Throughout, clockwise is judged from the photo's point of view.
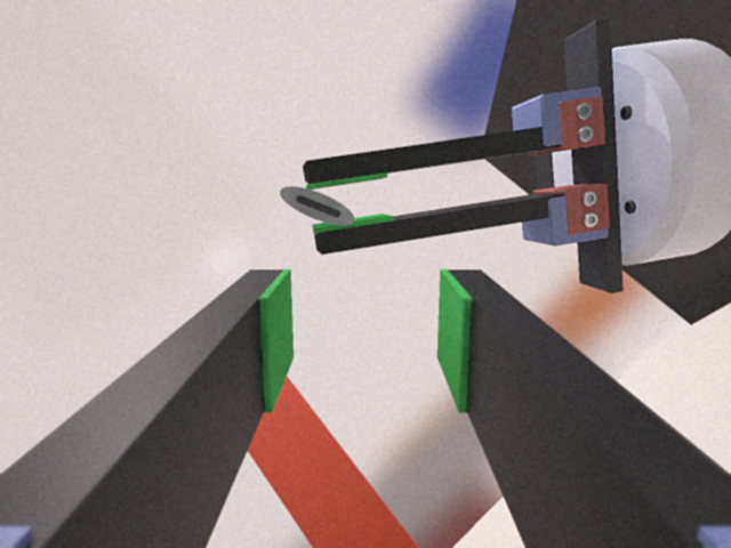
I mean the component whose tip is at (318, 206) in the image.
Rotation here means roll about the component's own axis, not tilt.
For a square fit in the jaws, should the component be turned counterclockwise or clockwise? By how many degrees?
Counterclockwise, 31°
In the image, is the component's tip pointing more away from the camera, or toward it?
Toward
